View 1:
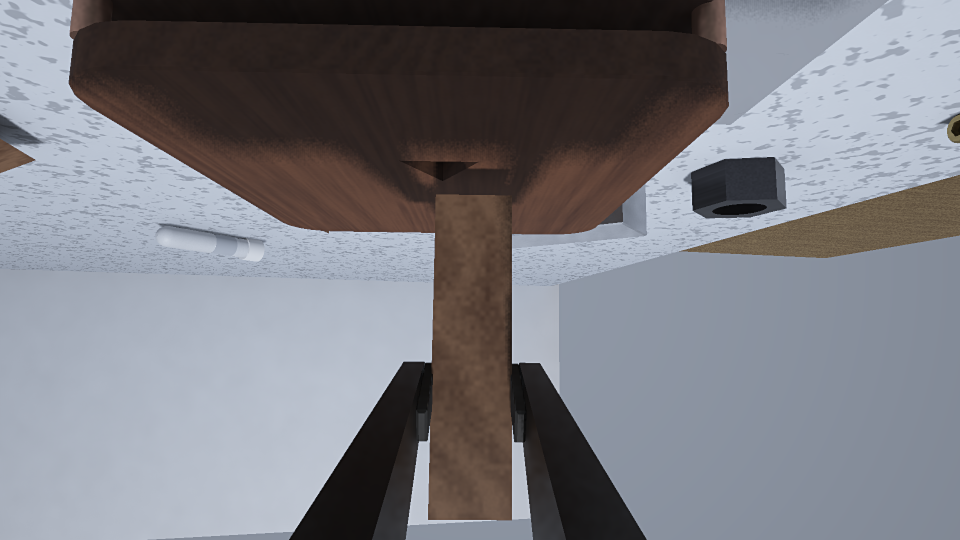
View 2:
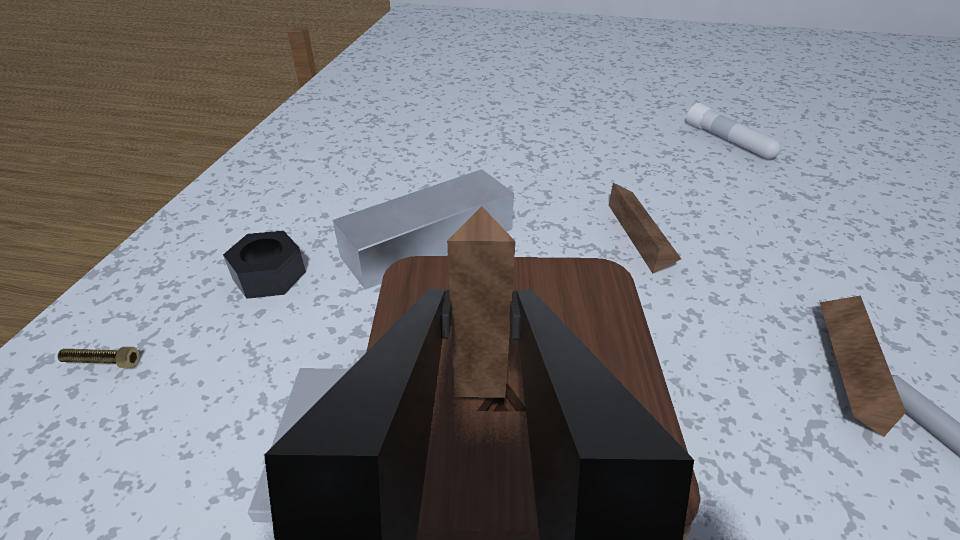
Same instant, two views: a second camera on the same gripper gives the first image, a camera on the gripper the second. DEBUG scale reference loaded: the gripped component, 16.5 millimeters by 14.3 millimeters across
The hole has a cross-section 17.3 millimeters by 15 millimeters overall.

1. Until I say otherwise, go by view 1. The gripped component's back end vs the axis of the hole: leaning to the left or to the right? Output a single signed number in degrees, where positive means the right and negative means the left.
0
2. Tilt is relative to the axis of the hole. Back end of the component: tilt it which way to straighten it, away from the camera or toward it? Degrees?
Away from the camera, 2°
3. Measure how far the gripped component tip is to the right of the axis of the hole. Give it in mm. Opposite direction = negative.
8
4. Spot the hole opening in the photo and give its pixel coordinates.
(440, 168)
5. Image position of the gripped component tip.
(473, 201)
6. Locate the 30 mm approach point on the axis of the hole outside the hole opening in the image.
(437, 300)
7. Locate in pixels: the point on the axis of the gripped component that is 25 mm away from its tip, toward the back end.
(472, 312)
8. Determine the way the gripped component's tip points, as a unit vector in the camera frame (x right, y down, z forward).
[0.01, -0.99, 0.17]
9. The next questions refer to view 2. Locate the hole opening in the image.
(502, 398)
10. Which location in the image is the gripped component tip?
(480, 384)
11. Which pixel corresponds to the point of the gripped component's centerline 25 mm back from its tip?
(480, 336)
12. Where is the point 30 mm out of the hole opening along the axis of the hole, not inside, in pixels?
(505, 339)
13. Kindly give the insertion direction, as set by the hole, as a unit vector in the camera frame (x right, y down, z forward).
[-0.01, 0.76, 0.65]
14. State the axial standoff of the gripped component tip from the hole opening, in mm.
7
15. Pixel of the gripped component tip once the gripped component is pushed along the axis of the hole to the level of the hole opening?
(479, 398)
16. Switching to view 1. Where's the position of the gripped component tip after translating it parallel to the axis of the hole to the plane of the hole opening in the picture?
(474, 169)
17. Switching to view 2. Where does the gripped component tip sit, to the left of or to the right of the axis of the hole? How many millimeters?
8 mm left
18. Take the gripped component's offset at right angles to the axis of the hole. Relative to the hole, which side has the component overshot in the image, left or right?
Left
